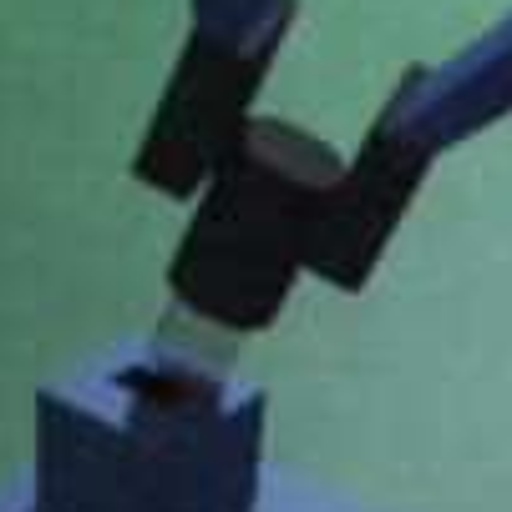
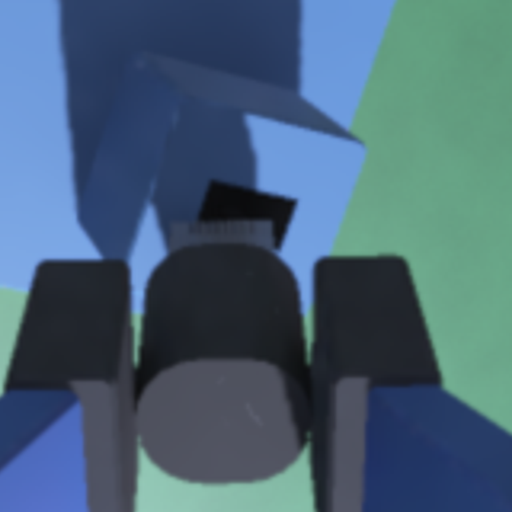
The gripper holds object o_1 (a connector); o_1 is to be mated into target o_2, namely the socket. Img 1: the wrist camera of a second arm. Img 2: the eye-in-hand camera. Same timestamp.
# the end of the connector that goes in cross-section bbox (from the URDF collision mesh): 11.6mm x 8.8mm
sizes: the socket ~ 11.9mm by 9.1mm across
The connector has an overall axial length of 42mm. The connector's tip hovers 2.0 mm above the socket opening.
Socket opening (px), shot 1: (152, 386)
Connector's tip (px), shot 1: (183, 371)
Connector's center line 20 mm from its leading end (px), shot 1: (233, 270)
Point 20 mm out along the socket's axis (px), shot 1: (158, 268)
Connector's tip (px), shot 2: (221, 247)
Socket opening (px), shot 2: (246, 216)
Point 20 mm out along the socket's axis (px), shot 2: (310, 282)
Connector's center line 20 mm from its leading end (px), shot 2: (222, 321)
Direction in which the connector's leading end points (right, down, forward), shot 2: [-0.01, -0.37, 0.93]
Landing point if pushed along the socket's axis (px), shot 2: (215, 240)
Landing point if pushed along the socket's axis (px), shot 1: (182, 383)
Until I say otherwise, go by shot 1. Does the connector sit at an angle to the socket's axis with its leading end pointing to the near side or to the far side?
Far side
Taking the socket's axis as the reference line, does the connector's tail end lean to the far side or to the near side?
Near side
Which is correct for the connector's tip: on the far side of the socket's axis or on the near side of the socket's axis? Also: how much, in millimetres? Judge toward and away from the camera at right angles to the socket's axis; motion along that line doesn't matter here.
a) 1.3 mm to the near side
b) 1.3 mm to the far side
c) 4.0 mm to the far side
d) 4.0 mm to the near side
b
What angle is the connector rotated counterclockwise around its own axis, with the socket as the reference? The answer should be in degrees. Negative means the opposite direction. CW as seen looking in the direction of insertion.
20
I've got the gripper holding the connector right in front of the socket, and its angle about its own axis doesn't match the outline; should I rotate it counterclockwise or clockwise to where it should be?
Rotate it 20° clockwise.
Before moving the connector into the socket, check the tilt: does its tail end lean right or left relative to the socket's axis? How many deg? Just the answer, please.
Right, 18 degrees
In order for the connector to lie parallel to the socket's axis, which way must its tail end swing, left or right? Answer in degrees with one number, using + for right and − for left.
-18
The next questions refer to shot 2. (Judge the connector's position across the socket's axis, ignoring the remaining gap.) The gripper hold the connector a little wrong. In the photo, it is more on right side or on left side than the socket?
Left side
